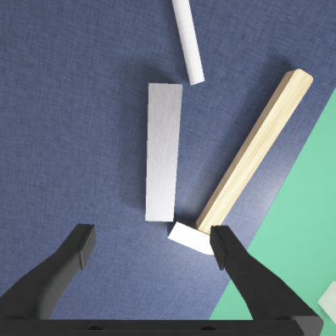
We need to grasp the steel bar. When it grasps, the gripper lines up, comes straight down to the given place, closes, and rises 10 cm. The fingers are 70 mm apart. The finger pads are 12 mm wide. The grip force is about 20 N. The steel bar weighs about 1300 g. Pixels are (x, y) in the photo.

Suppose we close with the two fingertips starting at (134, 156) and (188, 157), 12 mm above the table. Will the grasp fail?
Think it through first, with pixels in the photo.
Way in: clear.
The fingers overlap it by 15 mm from their tips.
Width at the pads: 37 mm
Once gripped, the pads press on it head-on.
Weight: about 1300 g
Center of mass: (161, 157), 0 mm horizontally from the middle of where it's gripped
The pads can hold that.
Answer: No.
